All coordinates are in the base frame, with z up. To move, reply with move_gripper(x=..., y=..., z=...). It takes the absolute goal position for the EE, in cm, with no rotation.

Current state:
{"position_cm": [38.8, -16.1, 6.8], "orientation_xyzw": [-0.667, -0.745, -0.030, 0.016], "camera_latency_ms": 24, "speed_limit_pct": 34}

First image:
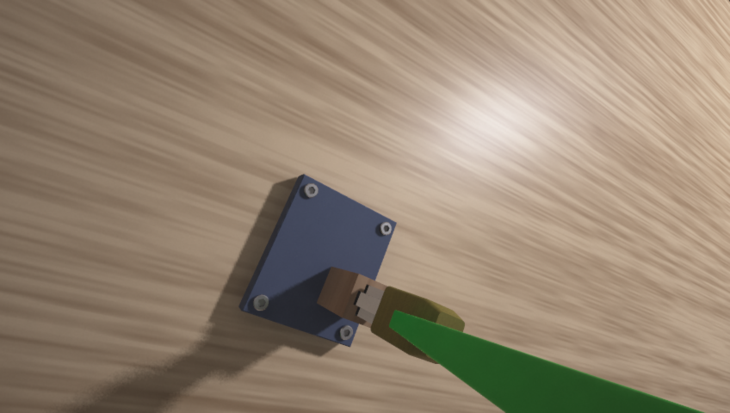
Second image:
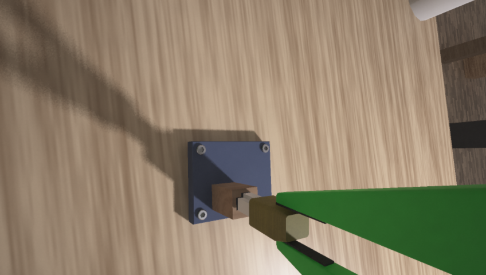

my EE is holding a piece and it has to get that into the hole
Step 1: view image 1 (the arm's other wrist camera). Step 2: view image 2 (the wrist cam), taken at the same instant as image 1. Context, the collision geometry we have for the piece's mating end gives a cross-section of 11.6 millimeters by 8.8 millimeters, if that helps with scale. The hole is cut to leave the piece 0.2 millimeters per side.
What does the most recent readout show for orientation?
[-0.667, -0.745, -0.030, 0.016]

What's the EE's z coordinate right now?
6.8
